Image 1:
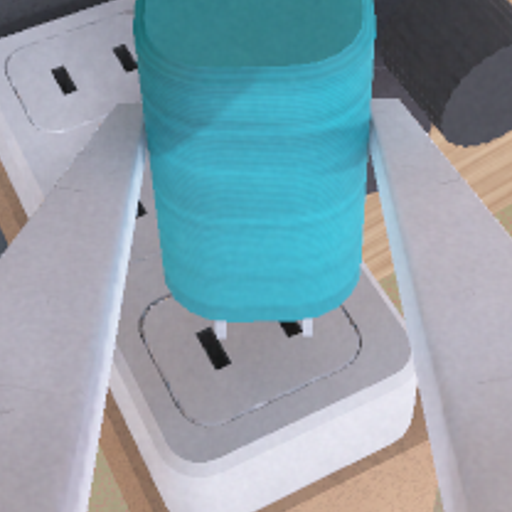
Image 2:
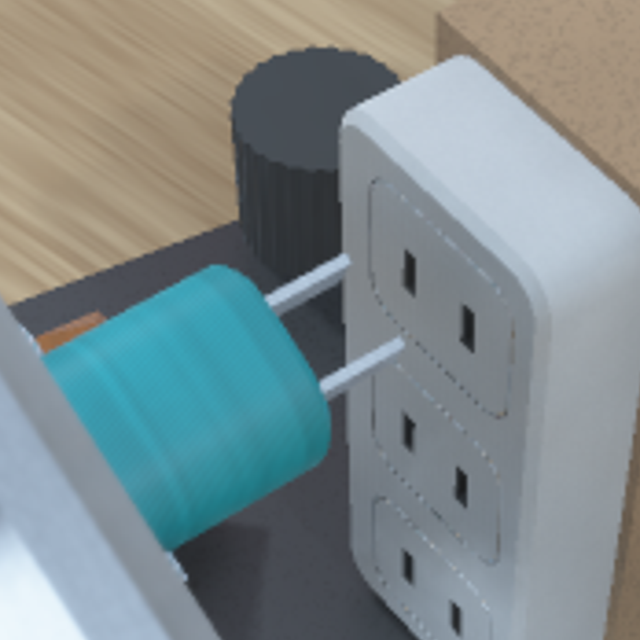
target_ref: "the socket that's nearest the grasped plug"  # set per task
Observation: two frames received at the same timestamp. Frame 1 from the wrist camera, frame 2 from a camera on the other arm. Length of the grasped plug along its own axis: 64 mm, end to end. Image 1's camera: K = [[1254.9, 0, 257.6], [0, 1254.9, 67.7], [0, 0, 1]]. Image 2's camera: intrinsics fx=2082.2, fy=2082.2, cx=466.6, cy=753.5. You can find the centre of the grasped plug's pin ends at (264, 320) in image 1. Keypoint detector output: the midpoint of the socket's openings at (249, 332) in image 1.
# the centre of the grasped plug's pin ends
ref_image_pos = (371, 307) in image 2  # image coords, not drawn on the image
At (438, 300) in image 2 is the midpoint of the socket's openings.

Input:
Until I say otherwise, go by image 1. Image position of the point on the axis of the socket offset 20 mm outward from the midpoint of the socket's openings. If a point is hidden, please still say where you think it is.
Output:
(246, 257)

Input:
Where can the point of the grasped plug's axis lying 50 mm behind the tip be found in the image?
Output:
(256, 87)

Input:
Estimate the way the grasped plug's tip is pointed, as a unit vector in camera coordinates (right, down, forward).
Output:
[0.02, 0.71, 0.71]

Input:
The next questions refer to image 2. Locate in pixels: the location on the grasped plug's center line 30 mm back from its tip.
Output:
(179, 415)

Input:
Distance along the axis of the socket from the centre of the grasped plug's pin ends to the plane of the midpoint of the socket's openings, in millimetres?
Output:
11.2 mm

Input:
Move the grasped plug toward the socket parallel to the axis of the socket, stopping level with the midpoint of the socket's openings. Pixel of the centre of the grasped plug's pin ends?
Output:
(440, 270)

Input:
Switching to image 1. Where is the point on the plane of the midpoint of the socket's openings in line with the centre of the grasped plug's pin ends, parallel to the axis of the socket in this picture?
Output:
(265, 360)

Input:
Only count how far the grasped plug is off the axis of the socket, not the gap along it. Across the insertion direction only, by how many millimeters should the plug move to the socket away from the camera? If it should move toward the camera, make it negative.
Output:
+5.3 mm

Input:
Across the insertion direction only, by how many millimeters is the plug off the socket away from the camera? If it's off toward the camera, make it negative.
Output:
-5.3 mm

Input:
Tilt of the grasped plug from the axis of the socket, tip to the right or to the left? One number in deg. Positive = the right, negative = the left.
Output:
0

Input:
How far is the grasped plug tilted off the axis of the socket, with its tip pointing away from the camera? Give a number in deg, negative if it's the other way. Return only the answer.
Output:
-1

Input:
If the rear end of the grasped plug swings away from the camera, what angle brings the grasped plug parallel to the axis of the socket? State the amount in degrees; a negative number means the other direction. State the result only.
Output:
-1

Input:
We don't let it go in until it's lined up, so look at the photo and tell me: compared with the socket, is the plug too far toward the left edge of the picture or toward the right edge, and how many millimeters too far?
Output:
Toward the right edge, 2.3 mm

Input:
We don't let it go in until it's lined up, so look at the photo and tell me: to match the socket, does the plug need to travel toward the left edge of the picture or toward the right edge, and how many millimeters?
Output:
Toward the left edge, 2.3 mm

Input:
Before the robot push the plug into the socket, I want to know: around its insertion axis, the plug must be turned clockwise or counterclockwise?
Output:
Counterclockwise

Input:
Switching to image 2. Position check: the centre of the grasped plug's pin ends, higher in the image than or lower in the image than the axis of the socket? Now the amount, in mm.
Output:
Higher, 3.4 mm
